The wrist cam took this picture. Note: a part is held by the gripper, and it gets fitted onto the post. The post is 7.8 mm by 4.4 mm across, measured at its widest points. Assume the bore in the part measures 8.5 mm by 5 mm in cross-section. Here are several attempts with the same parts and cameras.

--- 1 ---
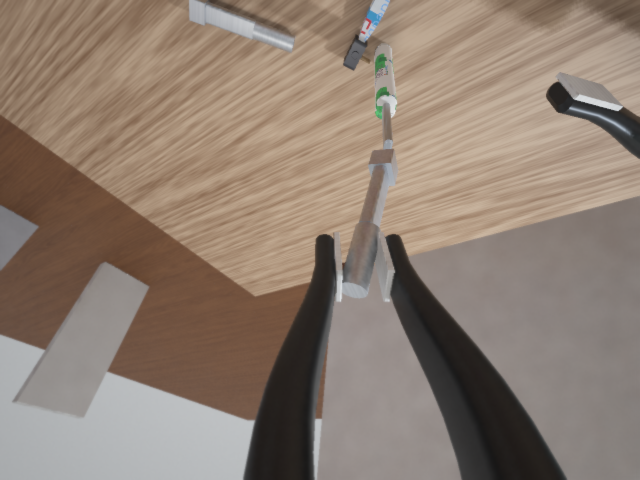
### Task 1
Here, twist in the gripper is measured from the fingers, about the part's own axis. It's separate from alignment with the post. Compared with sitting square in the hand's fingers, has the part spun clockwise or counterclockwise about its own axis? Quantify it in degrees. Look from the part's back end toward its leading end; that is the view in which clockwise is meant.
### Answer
counterclockwise, 19 degrees
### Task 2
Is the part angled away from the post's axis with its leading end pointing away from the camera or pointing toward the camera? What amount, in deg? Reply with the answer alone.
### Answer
toward, 3 degrees
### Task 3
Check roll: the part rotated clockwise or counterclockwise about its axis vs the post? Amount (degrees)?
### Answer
counterclockwise, 18 degrees
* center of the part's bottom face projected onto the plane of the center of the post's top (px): (384,145)

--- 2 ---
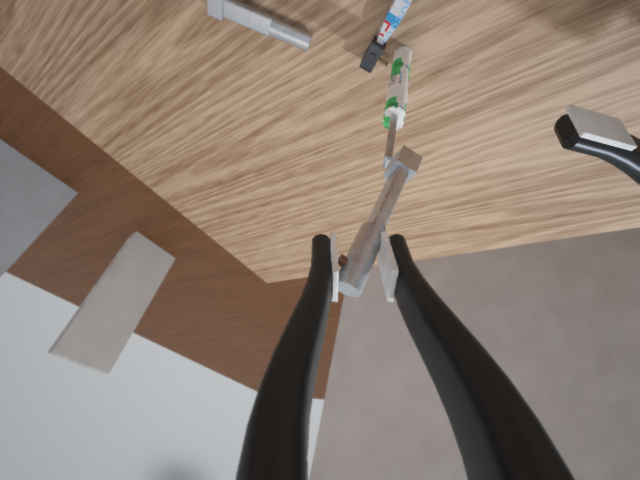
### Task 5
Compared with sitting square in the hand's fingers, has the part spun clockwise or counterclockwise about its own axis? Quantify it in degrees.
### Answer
clockwise, 19 degrees
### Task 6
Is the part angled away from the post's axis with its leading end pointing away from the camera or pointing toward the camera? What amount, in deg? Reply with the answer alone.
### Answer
toward, 5 degrees
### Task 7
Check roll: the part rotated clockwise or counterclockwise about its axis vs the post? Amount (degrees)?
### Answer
clockwise, 22 degrees
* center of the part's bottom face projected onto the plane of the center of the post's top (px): (406,154)
